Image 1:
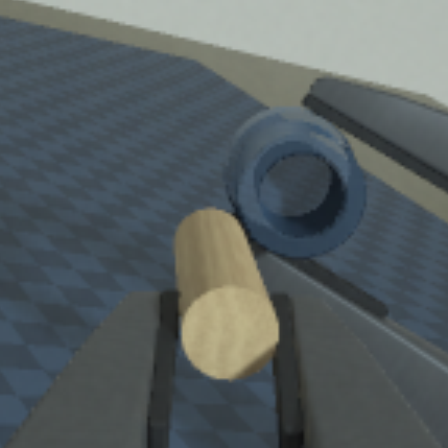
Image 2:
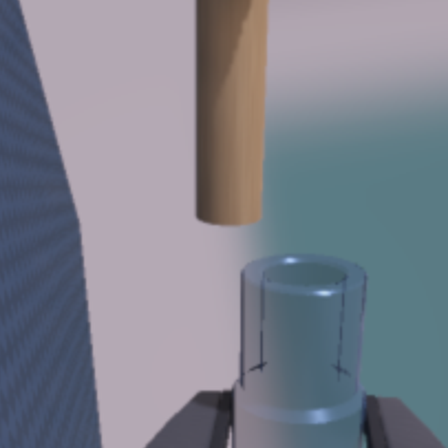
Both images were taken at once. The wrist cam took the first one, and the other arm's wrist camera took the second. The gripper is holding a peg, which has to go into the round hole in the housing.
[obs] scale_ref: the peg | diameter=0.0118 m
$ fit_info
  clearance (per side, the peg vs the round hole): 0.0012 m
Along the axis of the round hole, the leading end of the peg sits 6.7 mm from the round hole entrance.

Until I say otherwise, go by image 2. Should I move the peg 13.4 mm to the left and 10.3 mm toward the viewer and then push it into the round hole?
No. That move goes the wrong way. Shift the peg 13.4 mm to the right and 10.3 mm toward the viewer. Then guide it straight in.
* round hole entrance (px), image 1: (301, 196)
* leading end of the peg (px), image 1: (209, 243)
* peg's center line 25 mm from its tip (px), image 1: (217, 279)
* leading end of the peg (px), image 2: (228, 216)
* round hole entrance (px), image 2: (303, 271)
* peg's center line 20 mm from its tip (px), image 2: (230, 100)
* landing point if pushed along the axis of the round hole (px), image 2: (228, 252)
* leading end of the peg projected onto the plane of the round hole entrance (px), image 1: (208, 235)
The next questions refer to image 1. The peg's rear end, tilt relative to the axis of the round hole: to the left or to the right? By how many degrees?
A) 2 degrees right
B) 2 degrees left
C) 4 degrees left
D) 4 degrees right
A
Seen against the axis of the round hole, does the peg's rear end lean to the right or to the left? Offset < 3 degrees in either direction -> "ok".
ok
